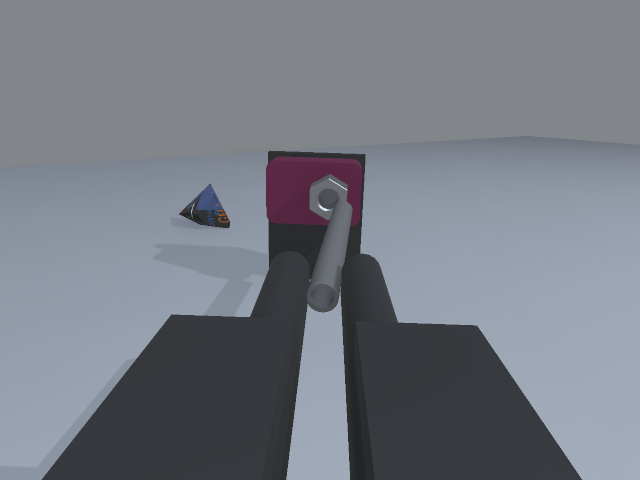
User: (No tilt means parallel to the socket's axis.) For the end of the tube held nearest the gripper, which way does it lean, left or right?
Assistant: left
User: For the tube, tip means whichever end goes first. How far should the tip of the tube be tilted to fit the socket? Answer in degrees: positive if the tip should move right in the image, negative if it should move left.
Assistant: -3°
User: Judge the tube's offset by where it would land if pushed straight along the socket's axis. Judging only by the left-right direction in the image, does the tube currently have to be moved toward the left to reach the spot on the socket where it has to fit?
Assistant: Yes
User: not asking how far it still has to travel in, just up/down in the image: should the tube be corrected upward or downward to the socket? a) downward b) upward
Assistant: b
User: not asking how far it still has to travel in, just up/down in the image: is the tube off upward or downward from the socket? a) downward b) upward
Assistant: a
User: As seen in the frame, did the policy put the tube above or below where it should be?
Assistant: Below
